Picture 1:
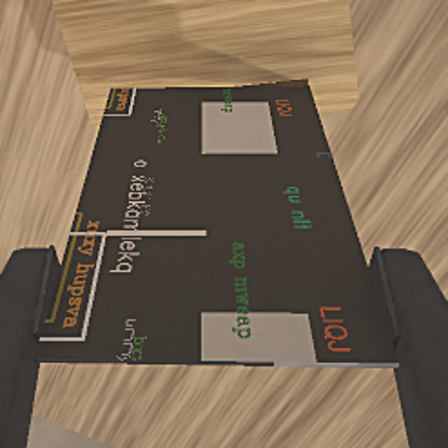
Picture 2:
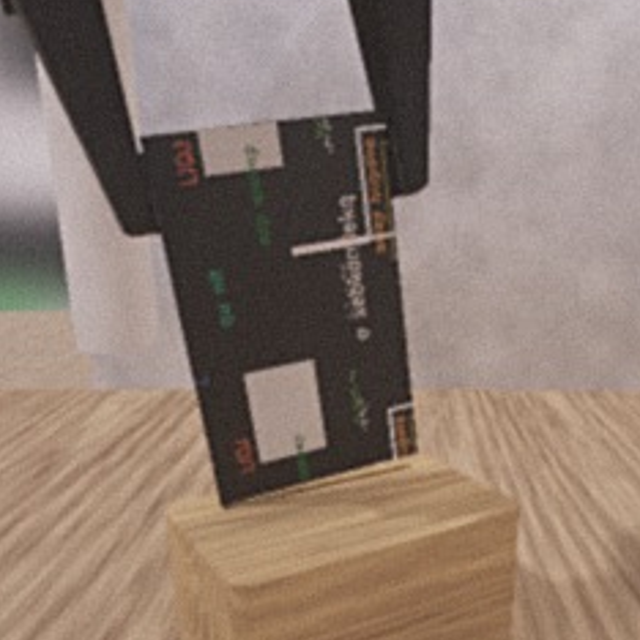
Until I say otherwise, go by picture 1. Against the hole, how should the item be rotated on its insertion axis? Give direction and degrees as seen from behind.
Anticlockwise 10°
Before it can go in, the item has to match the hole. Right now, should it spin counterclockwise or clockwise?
counterclockwise
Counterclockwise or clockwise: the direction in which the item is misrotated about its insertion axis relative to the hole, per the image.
clockwise
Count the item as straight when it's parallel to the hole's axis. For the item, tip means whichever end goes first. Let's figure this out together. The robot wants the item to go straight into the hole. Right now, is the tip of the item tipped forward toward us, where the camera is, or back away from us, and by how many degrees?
Back away from us, 3 degrees.
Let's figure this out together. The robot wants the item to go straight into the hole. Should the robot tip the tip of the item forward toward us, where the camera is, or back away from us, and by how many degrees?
Forward toward us, 3 degrees.
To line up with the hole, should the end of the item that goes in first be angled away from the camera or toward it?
toward
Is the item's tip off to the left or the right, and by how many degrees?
The left, 7°
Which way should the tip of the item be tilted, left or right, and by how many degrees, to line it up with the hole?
Right, 7 degrees
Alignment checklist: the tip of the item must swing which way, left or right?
right
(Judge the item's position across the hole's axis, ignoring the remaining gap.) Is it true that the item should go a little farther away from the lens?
Yes
